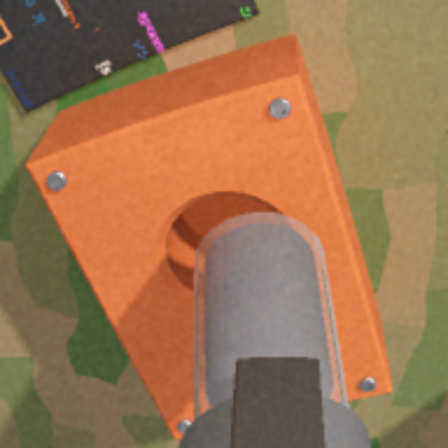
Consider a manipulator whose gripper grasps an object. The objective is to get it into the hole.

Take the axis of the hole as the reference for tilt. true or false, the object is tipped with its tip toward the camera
true

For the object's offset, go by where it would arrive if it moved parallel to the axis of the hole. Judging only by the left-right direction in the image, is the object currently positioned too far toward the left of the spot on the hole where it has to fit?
No

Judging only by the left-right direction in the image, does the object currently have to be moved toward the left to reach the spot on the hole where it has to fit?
Yes

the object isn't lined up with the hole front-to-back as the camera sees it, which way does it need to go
back, away from the camera

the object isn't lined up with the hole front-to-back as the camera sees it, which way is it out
forward, toward the camera

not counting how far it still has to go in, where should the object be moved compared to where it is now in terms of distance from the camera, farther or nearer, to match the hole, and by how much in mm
farther, 4 mm

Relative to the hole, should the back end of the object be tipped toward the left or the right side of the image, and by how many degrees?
Toward the left side, 4.4 degrees
